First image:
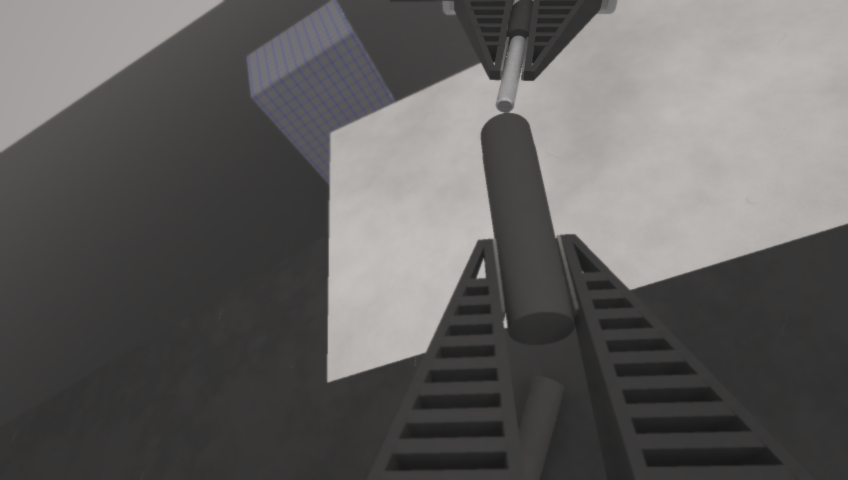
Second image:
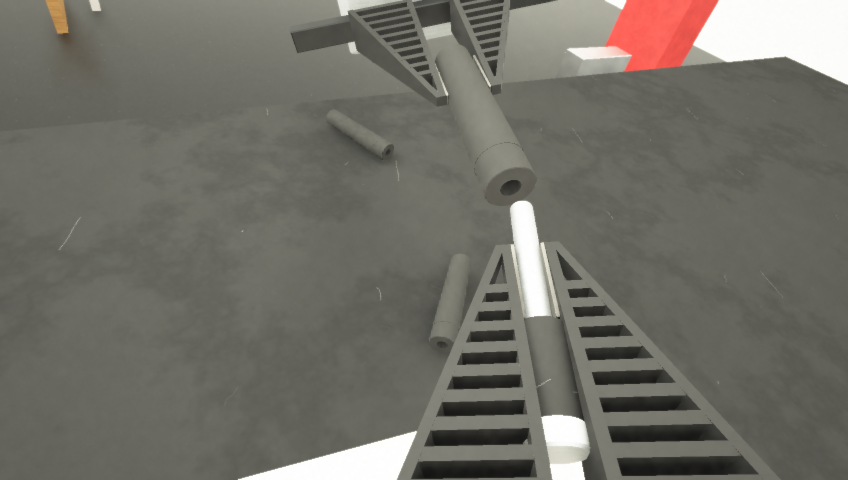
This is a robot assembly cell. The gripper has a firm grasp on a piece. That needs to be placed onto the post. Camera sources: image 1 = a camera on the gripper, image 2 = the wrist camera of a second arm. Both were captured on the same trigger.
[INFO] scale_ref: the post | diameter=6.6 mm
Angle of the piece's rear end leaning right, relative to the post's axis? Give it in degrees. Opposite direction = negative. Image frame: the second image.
-13
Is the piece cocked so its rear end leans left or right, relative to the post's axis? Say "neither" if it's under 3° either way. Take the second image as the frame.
Left
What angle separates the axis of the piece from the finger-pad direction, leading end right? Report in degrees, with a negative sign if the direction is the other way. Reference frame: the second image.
0
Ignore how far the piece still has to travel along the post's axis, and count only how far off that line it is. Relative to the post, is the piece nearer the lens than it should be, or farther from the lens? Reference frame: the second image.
Farther
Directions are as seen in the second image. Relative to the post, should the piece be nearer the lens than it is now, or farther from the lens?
Nearer
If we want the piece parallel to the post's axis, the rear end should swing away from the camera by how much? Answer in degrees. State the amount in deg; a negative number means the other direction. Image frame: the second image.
7
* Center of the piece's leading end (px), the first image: (505, 134)
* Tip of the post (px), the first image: (504, 106)
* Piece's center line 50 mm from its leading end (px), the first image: (525, 243)
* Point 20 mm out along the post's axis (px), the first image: (496, 144)
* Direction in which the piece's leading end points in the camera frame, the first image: [0.01, -0.75, 0.66]
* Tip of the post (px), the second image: (521, 207)
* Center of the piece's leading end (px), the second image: (510, 187)
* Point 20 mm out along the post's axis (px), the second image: (514, 165)
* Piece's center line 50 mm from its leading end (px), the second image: (469, 97)
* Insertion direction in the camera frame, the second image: [-0.04, 0.74, -0.67]
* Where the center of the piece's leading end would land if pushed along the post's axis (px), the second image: (514, 213)
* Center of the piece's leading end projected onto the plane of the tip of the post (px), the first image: (509, 112)
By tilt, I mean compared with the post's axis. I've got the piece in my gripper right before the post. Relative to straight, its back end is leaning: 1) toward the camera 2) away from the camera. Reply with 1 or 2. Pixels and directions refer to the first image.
1
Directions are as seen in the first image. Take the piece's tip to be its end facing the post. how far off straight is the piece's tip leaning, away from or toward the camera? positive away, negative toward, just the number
+7°
